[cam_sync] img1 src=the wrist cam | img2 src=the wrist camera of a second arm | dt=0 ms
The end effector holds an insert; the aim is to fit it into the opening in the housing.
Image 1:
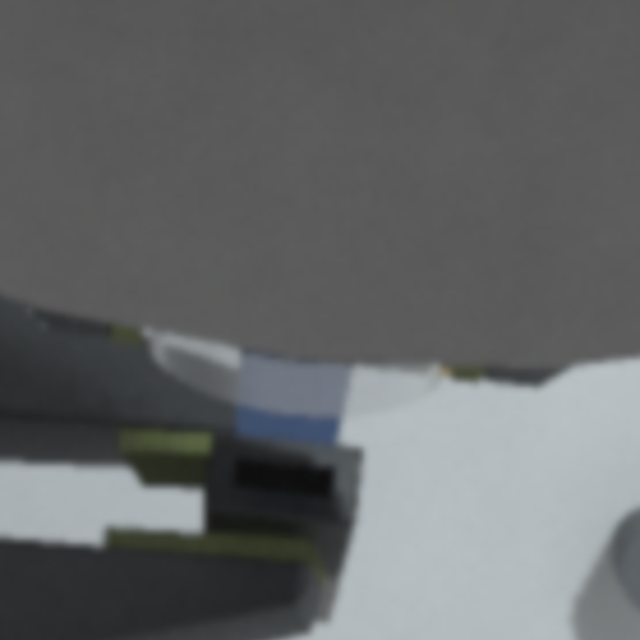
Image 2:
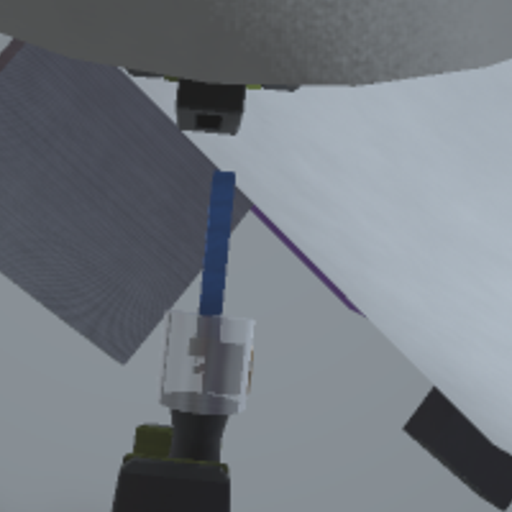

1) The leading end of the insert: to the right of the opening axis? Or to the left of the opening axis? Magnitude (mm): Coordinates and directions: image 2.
2.7 mm right
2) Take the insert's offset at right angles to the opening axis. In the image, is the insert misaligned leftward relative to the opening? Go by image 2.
No
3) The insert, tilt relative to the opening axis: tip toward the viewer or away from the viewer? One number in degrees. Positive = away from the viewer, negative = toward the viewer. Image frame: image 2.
0
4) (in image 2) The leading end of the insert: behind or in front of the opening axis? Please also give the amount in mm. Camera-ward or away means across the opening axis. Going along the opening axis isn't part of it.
0.0 mm
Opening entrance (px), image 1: [283, 476]
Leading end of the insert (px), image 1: [288, 427]
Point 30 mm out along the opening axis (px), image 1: [297, 361]
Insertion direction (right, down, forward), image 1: [-0.02, 0.36, 0.93]
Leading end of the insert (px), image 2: [223, 176]
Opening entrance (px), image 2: [208, 122]
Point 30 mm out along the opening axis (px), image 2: [185, 346]
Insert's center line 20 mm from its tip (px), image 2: [208, 326]
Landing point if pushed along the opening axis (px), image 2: [228, 124]
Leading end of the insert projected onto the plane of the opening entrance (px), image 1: [285, 451]
